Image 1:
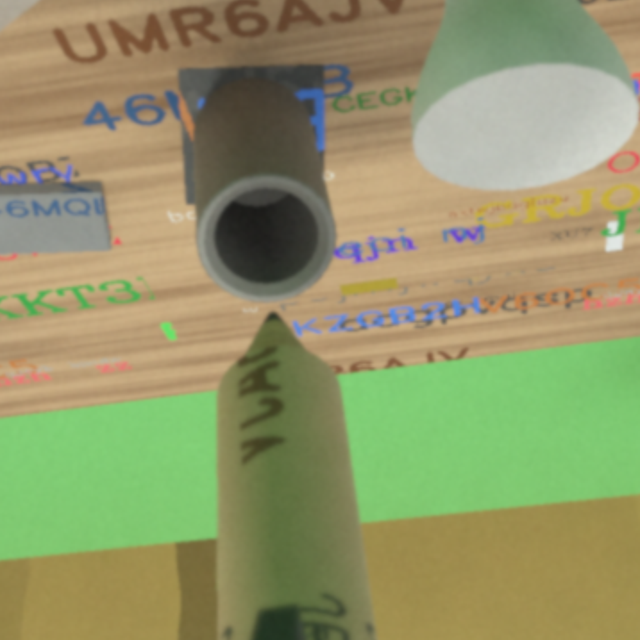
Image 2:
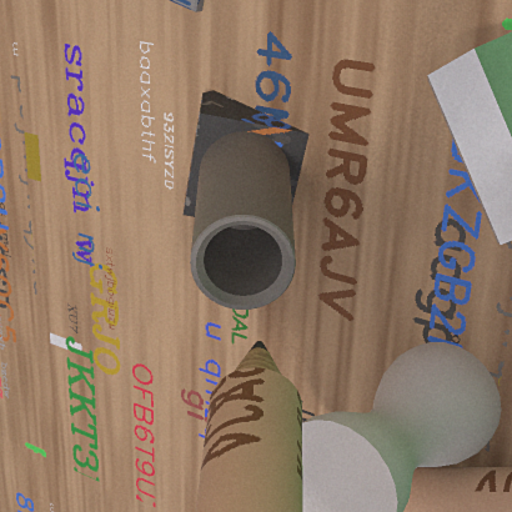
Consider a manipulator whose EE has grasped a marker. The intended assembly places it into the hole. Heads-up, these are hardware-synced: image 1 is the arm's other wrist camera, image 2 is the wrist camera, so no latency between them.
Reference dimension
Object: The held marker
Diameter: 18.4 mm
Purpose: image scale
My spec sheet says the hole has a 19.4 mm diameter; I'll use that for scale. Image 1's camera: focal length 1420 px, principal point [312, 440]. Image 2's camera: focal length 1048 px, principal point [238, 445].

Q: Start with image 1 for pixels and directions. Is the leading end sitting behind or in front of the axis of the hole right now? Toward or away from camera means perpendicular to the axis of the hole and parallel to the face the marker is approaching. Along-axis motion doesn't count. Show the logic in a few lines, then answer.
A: Image 1: leading end at [273, 316], hole at [266, 240]
Image 2: leading end at [259, 344], hole at [242, 264]
Let g be the gap along the axis, d the offset away from image 1's camera, and s the offset to the right in image 1
s ≈ -0.6 mm
In image 1 it looks 12.0 mm out along the axis: 0.42 g + 0.91 d = 12.0
In image 2 it looks 17.0 mm out along the axis: 0.46 g - 0.07 d + 0.88 s = 17.0
Solving: g = 37.5 mm, d = -4.1 mm
Answer: in front
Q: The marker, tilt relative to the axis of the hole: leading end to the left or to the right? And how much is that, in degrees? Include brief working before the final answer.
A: Leading end at [273, 316]
50 mm back along its center line: [287, 504]
If it were straight, that would be at [295, 492]
The difference has a component of 9.4 px to the left
At about 7.63 px/mm, that's 9.4 / 7.63 = 1.2 mm
Its back end leans asin(1.2 / 50) = 1° that way, so its leading end points to the right
Answer: right, 1 degree
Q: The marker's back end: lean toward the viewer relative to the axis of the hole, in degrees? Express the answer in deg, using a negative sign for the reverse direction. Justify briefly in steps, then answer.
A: If it were straight, the marker would be seen about 28° from end-on
It's seen about 30° from end-on
Its back end leans 30 - 28 = 2° away from the viewer, so its leading end points toward the viewer
Answer: -2
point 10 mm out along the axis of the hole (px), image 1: [269, 264]
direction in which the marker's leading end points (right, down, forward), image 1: [-0.06, -0.57, 0.82]
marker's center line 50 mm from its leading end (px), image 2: [250, 486]
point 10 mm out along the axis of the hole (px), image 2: [242, 284]
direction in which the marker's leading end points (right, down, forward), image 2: [0.05, -0.58, 0.81]
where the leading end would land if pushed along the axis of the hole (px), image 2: [258, 263]
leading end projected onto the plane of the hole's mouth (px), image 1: [261, 222]
